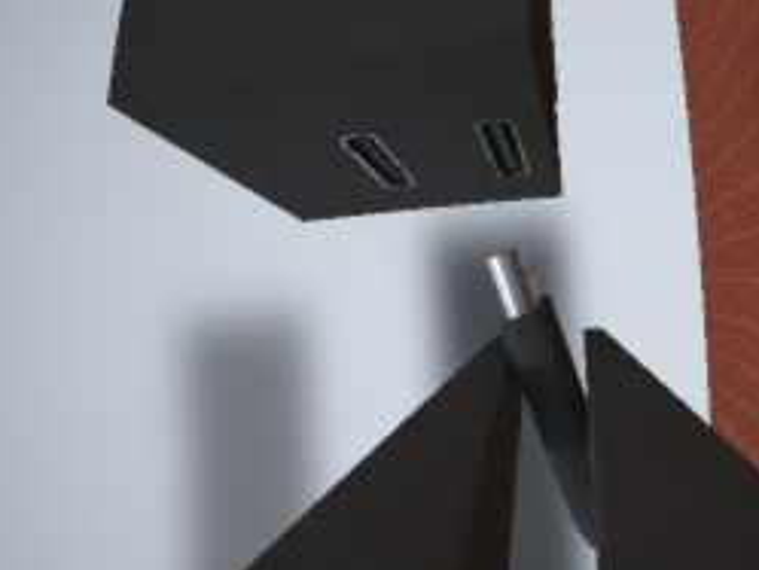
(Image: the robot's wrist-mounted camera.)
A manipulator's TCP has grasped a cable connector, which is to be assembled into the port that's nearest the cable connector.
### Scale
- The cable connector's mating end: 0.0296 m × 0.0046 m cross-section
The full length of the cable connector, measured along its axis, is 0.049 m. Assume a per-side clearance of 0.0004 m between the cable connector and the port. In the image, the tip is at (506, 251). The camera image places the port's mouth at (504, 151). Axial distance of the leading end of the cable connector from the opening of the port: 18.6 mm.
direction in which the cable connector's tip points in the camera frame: [-0.33, -0.94, -0.10]
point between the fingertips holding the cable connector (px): (552, 361)

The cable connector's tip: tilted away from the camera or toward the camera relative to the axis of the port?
toward

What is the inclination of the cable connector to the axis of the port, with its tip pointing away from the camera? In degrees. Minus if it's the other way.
-11
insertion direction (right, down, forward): [-0.07, -0.99, 0.11]
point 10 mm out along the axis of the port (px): (507, 205)
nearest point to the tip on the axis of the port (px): (510, 254)

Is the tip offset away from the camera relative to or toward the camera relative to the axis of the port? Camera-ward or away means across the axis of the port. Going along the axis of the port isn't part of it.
toward

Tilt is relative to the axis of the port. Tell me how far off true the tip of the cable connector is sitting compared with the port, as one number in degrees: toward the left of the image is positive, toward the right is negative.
16°

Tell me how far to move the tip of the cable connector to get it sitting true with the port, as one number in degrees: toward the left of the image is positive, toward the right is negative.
-16°
